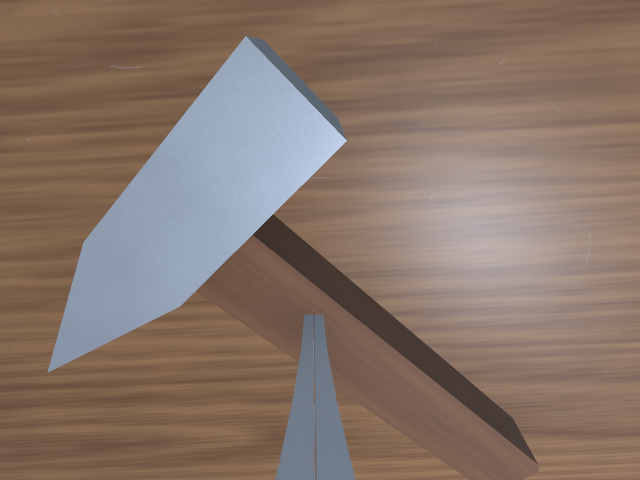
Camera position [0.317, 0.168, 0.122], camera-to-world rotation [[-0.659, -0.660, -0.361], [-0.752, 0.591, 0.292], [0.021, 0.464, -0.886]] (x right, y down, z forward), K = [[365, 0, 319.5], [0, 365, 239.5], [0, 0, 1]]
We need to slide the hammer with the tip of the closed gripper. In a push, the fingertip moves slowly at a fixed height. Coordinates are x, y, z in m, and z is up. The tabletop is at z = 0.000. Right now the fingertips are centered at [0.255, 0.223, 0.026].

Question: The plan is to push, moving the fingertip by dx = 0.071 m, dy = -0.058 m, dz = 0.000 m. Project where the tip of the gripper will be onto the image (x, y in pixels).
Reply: [296, 2]

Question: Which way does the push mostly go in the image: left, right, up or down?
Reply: up

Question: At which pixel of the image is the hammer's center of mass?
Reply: [214, 226]

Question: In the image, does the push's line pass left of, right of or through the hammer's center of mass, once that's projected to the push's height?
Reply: Right of it

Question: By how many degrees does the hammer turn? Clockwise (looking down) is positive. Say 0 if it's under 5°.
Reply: -18

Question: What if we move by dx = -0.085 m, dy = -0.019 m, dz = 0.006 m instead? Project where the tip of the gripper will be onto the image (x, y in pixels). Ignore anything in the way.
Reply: [493, 434]

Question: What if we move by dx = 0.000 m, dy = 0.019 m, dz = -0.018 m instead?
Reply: [278, 319]

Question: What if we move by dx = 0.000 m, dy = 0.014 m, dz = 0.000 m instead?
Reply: [283, 346]

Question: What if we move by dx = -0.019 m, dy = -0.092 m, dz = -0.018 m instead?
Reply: [563, 173]

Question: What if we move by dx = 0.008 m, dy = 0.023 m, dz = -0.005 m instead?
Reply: [251, 337]
